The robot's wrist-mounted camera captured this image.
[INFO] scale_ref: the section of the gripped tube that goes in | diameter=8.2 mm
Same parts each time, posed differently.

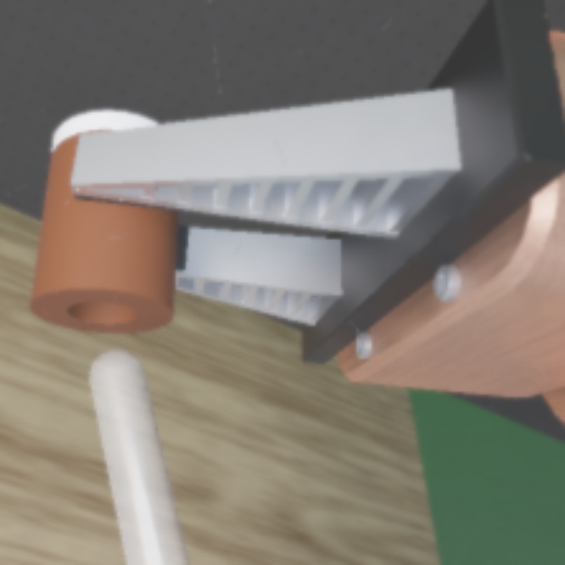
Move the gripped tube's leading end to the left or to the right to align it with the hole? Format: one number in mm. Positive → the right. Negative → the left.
-2
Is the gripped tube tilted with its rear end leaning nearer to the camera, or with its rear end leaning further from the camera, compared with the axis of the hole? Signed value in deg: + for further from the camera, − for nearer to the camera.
-3
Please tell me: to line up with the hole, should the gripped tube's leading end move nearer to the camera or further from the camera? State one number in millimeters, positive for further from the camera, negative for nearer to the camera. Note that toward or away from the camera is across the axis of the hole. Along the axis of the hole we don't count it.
-3
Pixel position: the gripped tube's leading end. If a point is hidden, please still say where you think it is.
(111, 351)
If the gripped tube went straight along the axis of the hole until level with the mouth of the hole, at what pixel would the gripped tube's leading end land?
(114, 319)

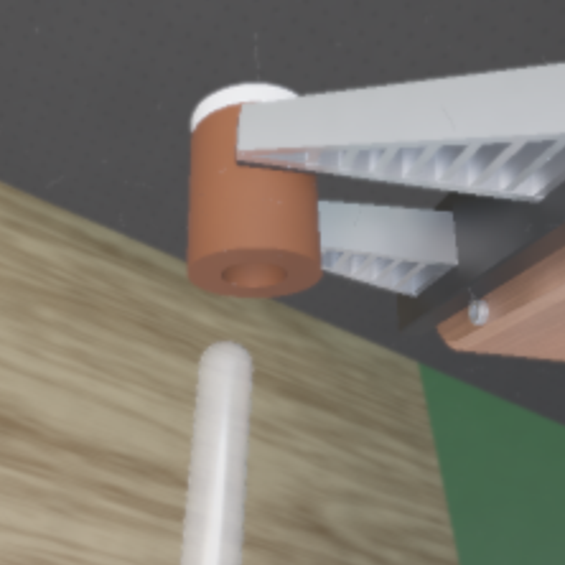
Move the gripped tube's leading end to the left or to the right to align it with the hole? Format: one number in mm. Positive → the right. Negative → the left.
4
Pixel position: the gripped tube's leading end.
(228, 342)
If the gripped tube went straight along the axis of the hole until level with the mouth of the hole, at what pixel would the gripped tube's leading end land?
(228, 275)

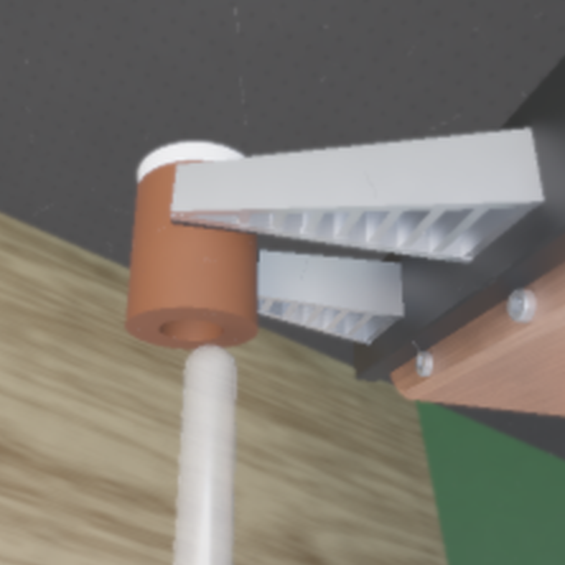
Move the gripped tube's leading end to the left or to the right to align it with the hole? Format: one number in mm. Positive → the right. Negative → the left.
-3
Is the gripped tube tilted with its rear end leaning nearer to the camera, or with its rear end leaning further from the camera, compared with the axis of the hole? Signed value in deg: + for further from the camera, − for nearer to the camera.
-2
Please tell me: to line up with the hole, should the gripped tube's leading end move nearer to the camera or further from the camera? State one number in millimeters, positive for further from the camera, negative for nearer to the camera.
1
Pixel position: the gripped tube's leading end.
(211, 346)
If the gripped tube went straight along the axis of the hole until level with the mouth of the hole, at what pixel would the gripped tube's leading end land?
(212, 328)

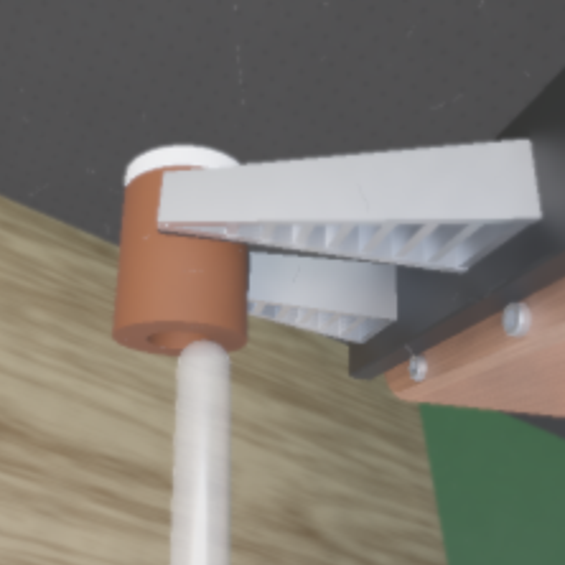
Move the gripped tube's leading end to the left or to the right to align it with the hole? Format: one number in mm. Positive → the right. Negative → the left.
-4
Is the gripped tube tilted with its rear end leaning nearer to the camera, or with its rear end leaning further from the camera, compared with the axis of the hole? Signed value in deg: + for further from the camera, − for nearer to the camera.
-1
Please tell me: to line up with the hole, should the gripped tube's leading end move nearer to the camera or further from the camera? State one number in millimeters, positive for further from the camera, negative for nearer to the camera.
4
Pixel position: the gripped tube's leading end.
(204, 341)
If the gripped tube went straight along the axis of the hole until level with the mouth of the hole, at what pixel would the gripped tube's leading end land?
(204, 335)
